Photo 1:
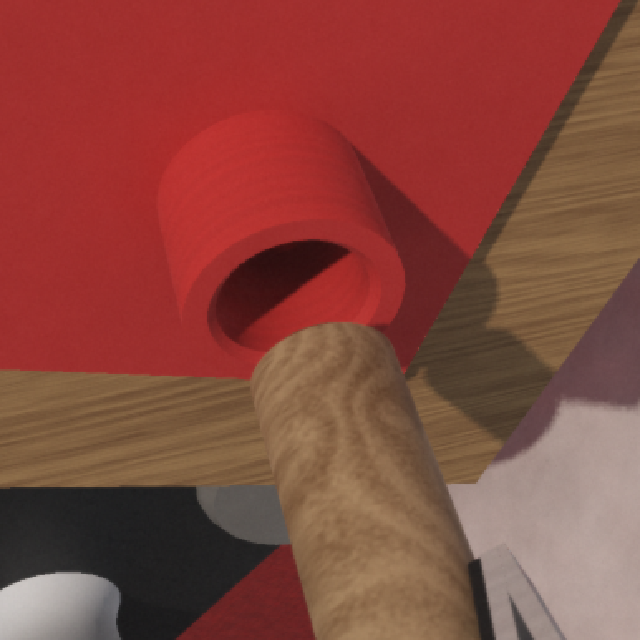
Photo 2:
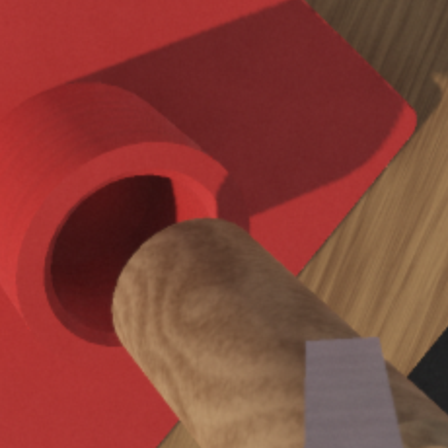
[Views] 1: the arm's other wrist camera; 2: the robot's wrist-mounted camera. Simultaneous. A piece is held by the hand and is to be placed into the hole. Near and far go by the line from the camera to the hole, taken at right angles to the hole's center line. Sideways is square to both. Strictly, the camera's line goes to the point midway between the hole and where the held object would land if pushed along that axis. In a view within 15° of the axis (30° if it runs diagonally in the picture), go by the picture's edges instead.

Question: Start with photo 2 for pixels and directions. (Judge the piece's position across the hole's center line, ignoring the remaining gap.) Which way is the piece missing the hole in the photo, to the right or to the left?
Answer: It's missing it to the right.

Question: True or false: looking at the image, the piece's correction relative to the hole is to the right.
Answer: False
